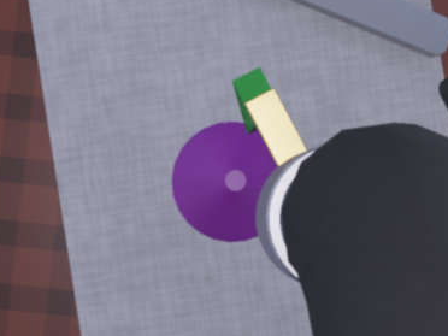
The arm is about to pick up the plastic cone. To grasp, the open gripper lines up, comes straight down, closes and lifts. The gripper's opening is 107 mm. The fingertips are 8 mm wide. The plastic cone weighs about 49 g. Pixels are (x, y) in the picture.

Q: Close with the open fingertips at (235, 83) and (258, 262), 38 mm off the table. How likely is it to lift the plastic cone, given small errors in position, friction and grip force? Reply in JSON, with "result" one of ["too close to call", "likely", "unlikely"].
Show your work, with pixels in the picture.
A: Way in: clear.
Between the pads: nothing. They close 8 mm short of it.
Answer: {"result": "unlikely"}
